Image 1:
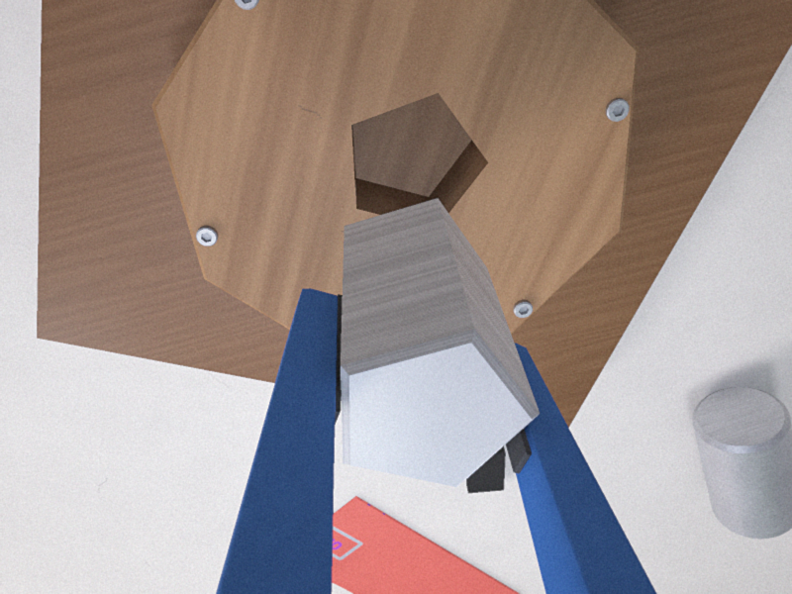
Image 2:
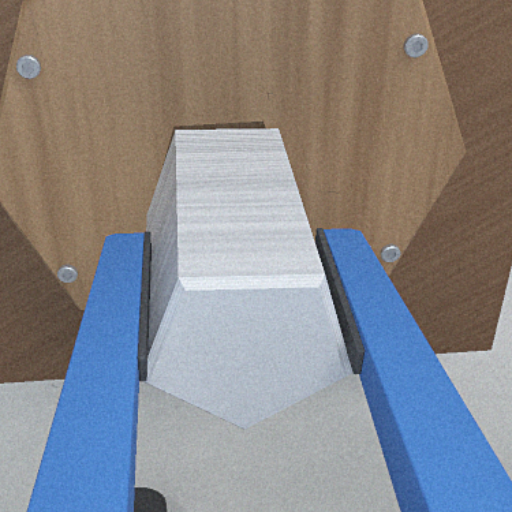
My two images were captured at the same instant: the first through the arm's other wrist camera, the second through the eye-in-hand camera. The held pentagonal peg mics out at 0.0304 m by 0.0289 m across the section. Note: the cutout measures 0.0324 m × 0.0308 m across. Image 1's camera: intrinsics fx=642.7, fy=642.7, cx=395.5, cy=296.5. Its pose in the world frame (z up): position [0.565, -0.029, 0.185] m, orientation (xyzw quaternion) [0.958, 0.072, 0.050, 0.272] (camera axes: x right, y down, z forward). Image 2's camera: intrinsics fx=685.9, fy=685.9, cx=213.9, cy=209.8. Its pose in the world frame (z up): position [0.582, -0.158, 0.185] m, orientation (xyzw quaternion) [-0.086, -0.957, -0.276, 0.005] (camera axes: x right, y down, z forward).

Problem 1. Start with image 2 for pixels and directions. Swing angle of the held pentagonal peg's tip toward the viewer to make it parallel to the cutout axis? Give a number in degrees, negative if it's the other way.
0
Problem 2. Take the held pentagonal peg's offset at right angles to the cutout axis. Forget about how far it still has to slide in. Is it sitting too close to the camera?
Yes
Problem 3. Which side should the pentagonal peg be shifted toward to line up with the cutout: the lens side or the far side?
the far side
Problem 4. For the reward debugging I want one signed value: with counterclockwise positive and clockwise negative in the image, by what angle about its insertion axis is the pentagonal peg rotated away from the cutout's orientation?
-3°
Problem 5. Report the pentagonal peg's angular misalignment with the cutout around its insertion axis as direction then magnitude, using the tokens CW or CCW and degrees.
CW 3
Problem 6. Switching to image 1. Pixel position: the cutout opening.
x=414, y=165
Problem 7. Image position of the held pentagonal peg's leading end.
x=408, y=265
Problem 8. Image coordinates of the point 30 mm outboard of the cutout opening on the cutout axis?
x=427, y=222
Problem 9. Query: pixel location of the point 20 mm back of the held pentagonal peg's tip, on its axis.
x=416, y=319
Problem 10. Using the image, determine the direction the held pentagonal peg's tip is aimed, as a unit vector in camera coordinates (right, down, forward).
[-0.06, -0.53, 0.85]
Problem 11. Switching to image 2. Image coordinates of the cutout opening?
x=220, y=177
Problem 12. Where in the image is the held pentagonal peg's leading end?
x=225, y=187
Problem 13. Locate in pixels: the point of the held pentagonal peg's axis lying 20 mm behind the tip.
x=233, y=247
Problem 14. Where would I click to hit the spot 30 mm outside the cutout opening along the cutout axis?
x=230, y=252
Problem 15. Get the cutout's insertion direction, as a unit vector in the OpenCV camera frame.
[-0.06, -0.53, 0.85]
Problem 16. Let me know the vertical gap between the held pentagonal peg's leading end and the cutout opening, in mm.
25 mm
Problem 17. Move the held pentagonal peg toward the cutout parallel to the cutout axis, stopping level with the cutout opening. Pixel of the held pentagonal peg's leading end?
x=217, y=130
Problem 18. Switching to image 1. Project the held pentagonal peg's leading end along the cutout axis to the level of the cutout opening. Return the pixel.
x=400, y=212
